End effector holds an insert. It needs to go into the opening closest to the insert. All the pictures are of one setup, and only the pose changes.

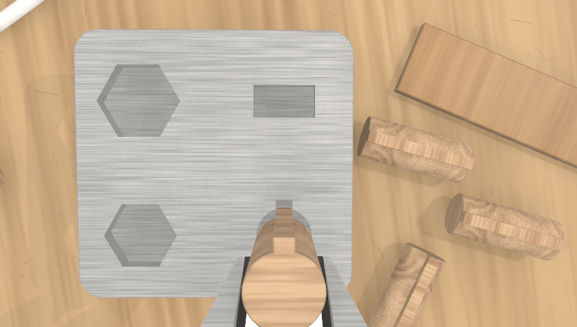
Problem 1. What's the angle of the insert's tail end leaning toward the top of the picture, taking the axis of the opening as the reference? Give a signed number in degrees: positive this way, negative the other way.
0
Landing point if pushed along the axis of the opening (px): (284, 235)
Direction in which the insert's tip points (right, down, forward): [-0.02, -0.05, 1.00]

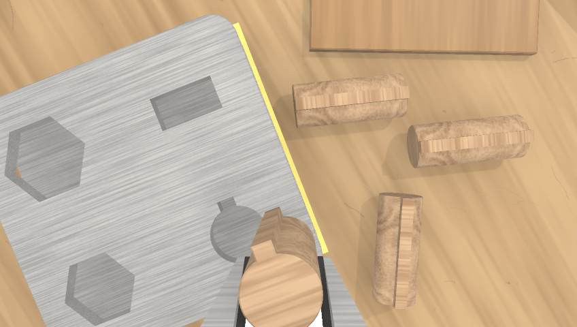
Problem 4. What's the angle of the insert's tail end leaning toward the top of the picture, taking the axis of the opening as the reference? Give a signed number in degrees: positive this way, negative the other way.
-1
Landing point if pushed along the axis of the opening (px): (285, 238)
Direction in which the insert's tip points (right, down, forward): [0.01, -0.07, 1.00]

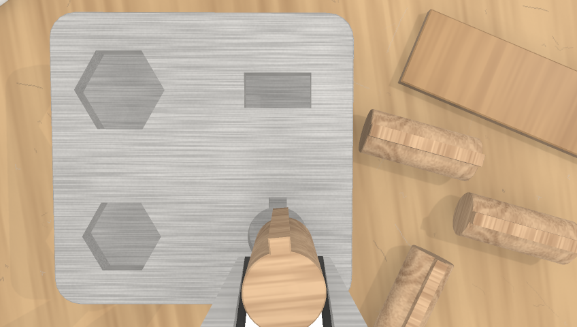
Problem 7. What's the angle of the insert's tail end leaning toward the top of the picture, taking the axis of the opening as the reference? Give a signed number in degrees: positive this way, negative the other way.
0
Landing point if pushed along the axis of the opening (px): (284, 243)
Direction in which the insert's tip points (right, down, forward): [-0.02, -0.05, 1.00]

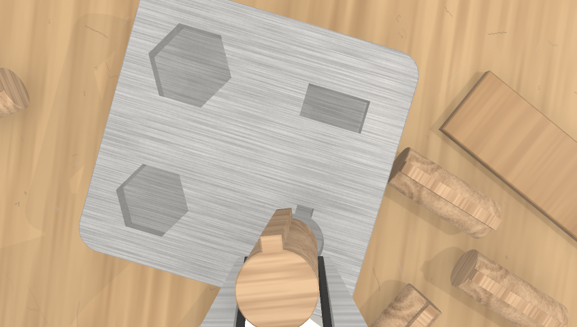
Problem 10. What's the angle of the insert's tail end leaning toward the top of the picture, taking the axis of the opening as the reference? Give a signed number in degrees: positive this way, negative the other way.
+1
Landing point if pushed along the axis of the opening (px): (288, 240)
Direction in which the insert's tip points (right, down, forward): [0.05, -0.04, 1.00]

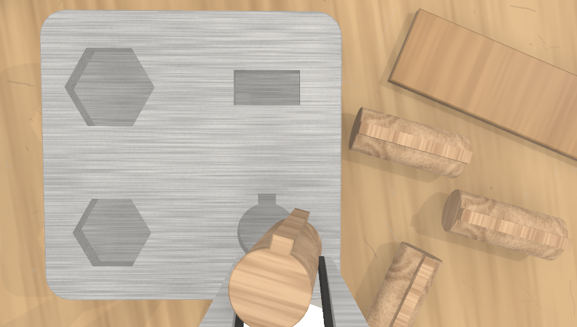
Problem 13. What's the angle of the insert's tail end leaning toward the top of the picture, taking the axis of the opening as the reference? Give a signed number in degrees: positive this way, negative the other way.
0
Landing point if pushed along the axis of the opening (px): (292, 243)
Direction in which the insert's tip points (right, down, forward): [0.12, -0.04, 0.99]

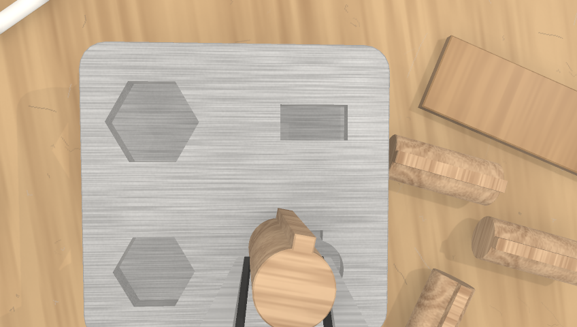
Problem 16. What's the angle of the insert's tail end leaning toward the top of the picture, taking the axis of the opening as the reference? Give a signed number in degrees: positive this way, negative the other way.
+1
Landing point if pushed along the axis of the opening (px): (277, 246)
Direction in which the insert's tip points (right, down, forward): [-0.11, -0.03, 0.99]

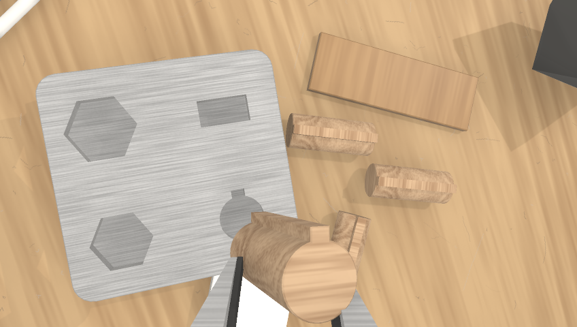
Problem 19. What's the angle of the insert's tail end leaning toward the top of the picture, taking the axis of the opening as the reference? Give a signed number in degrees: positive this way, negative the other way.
+2
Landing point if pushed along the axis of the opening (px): (243, 225)
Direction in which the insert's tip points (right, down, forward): [-0.37, 0.02, 0.93]

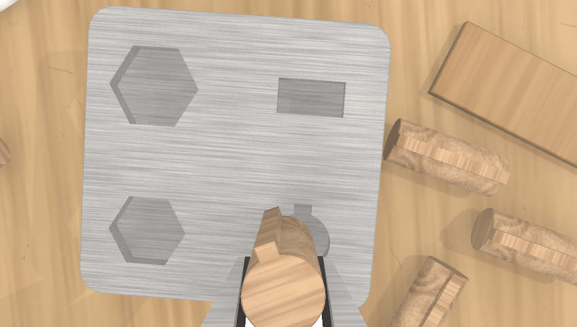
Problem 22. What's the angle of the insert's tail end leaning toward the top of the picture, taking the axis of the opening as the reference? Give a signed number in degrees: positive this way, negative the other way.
0
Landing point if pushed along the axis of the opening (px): (284, 240)
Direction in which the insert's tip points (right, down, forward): [-0.01, -0.08, 1.00]
